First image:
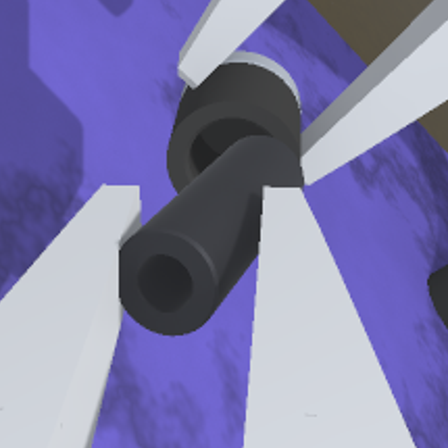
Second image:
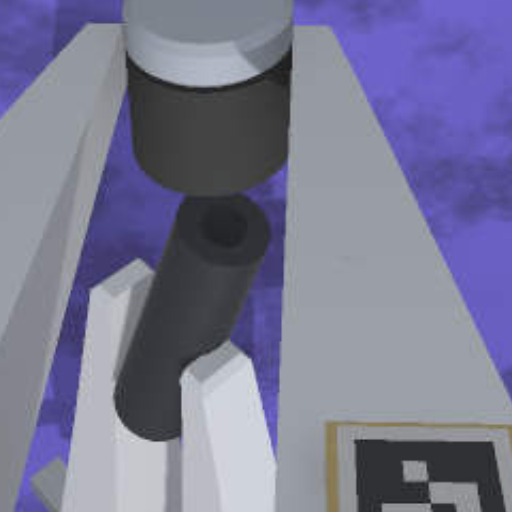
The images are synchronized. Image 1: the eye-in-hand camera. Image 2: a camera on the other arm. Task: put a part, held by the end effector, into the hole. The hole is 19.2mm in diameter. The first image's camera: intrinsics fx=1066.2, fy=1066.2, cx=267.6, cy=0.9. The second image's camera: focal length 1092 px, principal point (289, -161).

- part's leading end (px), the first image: (261, 177)
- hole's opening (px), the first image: (233, 162)
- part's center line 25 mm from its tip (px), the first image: (221, 221)
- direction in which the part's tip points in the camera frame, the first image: [0.28, -0.15, 0.95]
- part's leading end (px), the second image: (223, 225)
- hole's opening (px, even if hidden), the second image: (213, 138)
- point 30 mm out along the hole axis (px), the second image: (218, 262)
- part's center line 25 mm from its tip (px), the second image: (189, 314)
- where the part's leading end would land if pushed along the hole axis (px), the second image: (221, 167)
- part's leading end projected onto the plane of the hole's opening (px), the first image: (264, 147)
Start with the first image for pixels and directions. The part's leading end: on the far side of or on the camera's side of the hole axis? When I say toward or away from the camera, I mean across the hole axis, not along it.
camera's side
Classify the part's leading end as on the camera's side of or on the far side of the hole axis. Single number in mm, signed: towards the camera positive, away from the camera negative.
4.4
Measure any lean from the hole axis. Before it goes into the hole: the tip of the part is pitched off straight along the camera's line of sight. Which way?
Away from the lens
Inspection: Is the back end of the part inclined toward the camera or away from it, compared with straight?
The back end is inclined 8° toward the camera.
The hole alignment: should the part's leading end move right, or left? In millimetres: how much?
6.1 mm left
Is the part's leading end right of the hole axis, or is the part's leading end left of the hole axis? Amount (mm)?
6.1 mm right
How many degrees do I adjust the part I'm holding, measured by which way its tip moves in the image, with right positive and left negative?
-15°
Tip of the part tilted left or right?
Right
